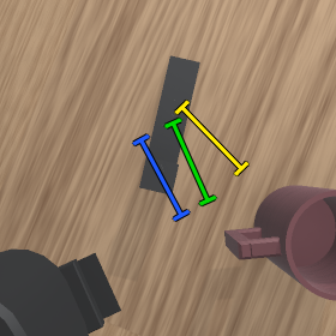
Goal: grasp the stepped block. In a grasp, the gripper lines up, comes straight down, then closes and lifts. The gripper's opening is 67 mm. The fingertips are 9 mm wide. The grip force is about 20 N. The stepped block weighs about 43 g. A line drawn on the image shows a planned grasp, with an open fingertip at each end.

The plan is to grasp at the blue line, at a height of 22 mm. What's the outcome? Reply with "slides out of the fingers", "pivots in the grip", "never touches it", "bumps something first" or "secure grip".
secure grip
